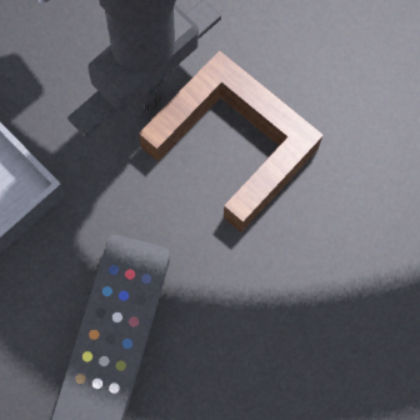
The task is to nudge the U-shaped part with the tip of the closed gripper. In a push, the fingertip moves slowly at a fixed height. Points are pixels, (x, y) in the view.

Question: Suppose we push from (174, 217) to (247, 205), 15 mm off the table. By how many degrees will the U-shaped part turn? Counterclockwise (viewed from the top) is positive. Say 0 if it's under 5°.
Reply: 16

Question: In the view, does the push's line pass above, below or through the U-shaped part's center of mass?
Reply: Below it

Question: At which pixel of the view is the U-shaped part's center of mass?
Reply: (238, 132)
